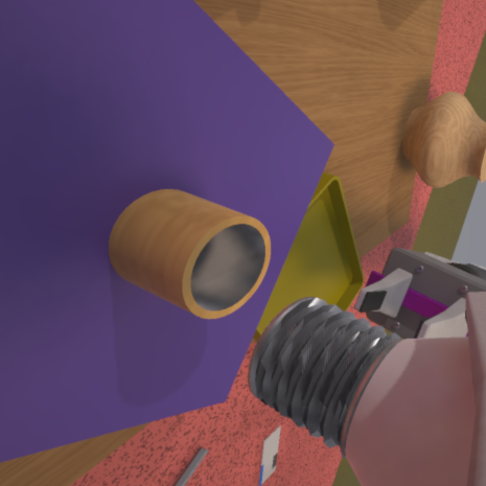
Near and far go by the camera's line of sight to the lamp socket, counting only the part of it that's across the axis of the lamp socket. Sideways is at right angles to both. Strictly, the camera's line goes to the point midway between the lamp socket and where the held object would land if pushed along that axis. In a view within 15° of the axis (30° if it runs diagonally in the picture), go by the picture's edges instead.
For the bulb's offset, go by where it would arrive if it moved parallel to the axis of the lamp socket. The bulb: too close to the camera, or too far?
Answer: Too close
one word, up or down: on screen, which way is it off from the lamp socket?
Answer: down
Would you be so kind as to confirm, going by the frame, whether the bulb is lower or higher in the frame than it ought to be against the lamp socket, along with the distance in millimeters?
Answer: Lower, 11.8 mm
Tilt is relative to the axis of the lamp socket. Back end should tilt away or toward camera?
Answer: away
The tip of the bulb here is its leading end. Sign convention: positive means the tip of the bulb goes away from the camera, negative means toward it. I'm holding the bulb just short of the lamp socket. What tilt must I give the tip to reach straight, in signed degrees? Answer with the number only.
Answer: -4
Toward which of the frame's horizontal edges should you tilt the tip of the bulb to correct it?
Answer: Toward the bottom edge
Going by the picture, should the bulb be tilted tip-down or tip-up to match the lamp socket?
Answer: tip-down
